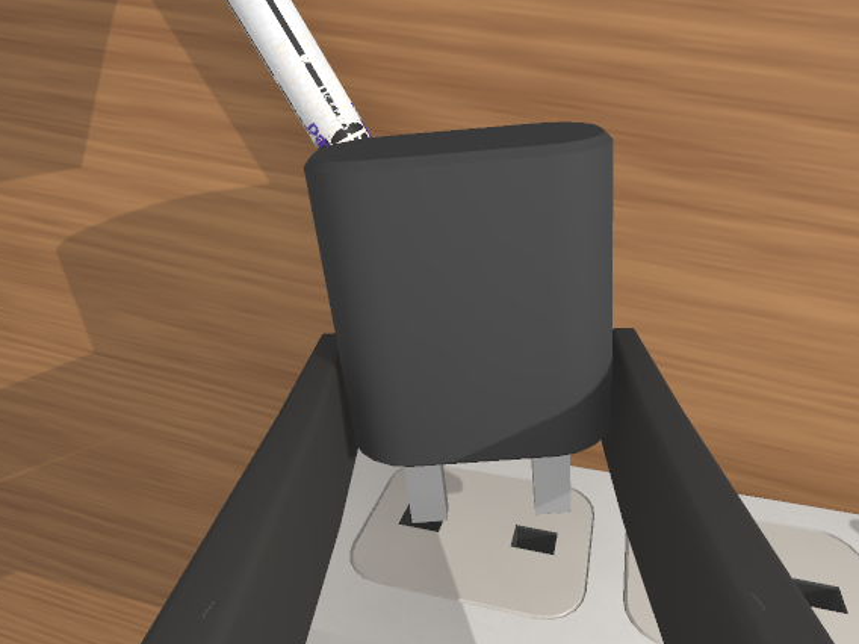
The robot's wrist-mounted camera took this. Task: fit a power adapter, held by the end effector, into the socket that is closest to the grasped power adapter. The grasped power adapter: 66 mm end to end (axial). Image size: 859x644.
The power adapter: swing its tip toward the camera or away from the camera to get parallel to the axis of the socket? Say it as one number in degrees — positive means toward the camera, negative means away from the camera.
0

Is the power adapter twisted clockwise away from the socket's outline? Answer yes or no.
No

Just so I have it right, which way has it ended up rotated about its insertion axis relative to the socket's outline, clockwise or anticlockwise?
Anticlockwise

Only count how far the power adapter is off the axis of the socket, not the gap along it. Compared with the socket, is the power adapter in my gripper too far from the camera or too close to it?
It's too close to the camera.

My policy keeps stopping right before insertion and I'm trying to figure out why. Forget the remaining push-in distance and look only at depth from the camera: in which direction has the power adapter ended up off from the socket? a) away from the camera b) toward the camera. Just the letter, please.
b

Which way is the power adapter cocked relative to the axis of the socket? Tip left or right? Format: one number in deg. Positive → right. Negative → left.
6

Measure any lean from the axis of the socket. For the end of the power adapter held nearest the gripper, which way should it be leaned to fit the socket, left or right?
right
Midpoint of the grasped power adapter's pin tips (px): x=491, y=511
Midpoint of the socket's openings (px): x=477, y=528
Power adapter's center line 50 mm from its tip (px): x=467, y=248
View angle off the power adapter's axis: 49 degrees
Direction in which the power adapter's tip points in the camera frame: [0.08, 0.91, 0.40]
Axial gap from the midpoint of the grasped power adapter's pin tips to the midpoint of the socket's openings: 8.1 mm
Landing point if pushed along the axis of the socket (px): x=490, y=545
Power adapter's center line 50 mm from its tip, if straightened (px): x=502, y=248
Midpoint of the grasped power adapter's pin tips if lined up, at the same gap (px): x=478, y=495
